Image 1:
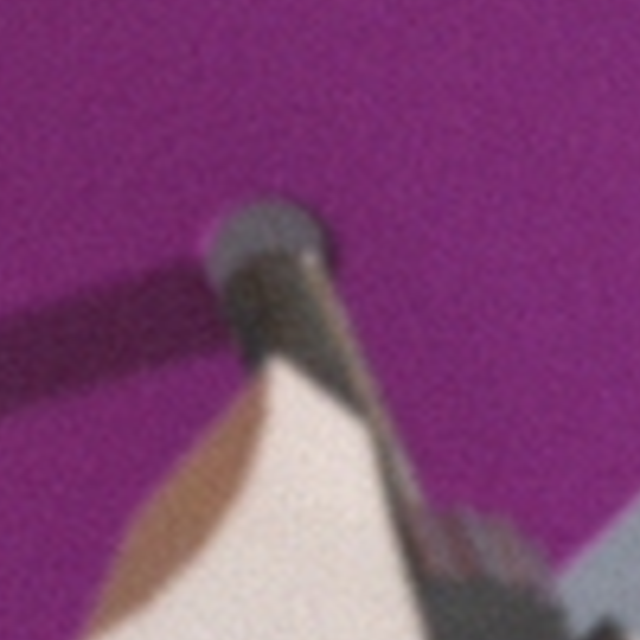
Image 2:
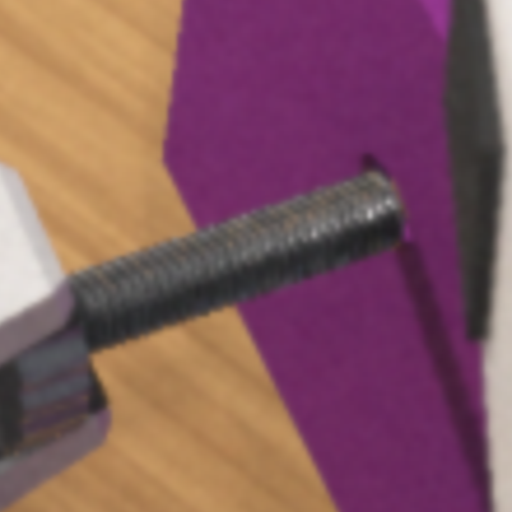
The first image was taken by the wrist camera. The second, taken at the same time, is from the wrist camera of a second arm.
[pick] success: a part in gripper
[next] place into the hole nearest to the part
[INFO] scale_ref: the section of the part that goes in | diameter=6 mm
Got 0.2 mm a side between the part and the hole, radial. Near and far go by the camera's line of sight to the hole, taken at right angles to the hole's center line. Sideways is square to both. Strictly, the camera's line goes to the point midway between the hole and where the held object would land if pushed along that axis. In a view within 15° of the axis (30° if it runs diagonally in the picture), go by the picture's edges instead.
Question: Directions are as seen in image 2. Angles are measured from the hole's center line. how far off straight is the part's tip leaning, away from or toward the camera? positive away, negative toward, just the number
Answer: +10°

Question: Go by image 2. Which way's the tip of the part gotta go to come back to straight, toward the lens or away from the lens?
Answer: Toward

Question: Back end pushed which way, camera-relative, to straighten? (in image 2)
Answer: Away from the camera.

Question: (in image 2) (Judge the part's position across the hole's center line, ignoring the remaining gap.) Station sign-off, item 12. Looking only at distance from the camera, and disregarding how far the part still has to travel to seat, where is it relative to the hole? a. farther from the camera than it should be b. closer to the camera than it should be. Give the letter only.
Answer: b

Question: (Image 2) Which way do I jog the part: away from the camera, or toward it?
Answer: away

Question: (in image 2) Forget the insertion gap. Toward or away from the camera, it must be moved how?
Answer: Away from the camera

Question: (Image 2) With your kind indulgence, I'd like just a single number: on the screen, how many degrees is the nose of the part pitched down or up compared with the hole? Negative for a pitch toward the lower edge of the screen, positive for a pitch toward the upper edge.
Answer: -3°
